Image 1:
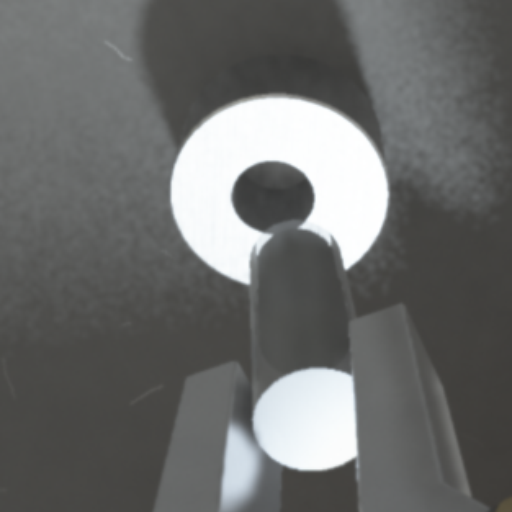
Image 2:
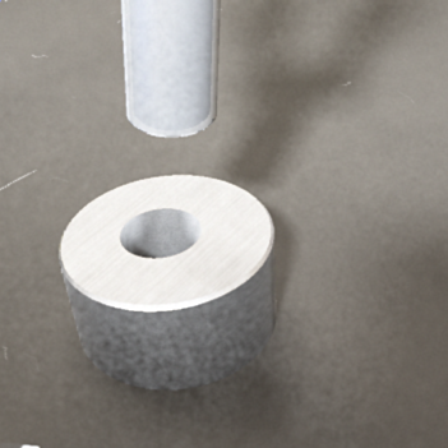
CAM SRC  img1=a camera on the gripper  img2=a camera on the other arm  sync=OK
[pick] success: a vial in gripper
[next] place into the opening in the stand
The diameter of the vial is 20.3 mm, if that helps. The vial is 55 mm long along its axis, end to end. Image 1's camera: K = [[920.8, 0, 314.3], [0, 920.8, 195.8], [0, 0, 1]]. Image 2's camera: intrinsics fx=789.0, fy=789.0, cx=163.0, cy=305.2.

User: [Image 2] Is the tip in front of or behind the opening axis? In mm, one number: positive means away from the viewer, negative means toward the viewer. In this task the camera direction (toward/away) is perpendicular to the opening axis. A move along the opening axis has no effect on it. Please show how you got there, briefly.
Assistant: Image 2: tip at (171, 116), opening at (160, 232)
Image 1: tip at (295, 260), opening at (273, 198)
Let g be the gap along the axis, d the offset away from image 2's camera, and s the offset to the right in image 2
s ≈ 6.6 mm
In image 2 it looks 25.4 mm out along the axis: 0.8 g + 0.6 d - 0.01 s = 25.4
In image 1 it looks 13.1 mm out along the axis: 0.48 g - 0.63 d - 0.61 s = 13.1
Solving: g = 33.2 mm, d = -1.9 mm
Final answer: -1.9
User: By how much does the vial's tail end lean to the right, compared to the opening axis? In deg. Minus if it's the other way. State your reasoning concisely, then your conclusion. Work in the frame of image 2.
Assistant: Tip at (171, 116)
20 mm back along its center line: (171, 30)
If it were straight, that would be at (161, 31)
The difference has a component of 10.0 px to the right
At about 4.76 px/mm, that's 10.0 / 4.76 = 2.1 mm
Its tail end leans asin(2.1 / 20) = 6° that way, so its tip points to the left
Final answer: 6
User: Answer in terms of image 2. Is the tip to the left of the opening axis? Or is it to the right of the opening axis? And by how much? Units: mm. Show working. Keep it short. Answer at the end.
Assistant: Tip at (171, 116), opening at (160, 232)
Gap along the axis ≈ 33.2 mm
Pushed straight in, it lands at (186, 233)
Its miss has a component of 25.7 px to the right
Scale that way ≈ 3.91 px/mm
Offset = 25.7 / 3.91 = 6.6 mm
Final answer: 6.6 mm right
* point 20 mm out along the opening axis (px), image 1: (269, 239)
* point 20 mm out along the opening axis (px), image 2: (150, 166)
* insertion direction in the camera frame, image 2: [0.12, 0.73, 0.67]
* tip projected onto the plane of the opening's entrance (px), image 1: (298, 188)
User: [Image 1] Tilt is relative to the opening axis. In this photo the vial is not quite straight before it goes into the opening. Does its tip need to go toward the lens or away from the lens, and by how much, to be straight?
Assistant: Toward the lens, 4°
